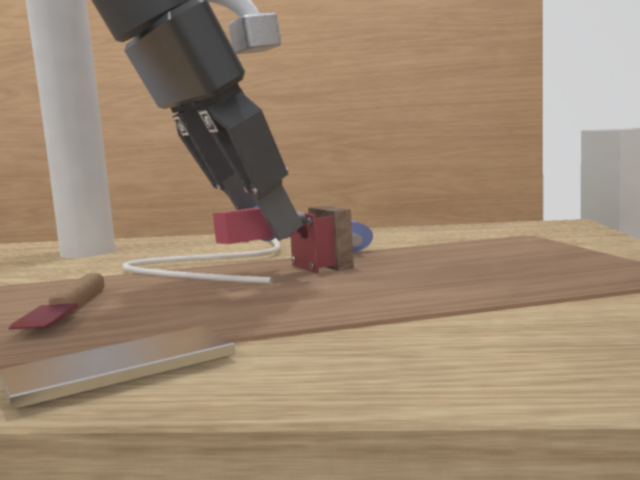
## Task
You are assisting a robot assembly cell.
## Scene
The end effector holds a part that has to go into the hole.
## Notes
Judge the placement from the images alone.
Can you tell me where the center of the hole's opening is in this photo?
(302, 231)
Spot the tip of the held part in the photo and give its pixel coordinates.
(300, 217)
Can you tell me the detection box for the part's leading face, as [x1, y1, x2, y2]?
[294, 211, 306, 224]
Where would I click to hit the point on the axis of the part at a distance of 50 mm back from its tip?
(242, 225)
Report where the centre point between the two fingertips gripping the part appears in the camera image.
(275, 229)
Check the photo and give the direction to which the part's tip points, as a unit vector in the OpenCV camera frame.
[0.84, -0.13, 0.53]
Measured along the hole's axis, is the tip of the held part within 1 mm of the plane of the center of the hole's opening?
yes
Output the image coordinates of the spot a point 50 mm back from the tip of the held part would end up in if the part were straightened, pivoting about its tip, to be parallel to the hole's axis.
(240, 225)
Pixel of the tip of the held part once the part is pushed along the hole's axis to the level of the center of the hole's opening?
(300, 217)
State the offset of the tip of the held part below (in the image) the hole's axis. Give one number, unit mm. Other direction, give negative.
-11
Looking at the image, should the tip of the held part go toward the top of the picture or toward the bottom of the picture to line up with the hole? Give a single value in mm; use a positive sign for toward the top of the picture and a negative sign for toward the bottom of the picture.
-11
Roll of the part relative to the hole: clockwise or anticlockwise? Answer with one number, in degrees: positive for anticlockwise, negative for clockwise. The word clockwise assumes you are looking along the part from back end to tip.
4
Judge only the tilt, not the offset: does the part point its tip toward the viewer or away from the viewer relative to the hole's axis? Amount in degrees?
away, 4°
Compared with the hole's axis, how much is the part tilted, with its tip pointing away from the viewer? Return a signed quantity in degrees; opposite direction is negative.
4
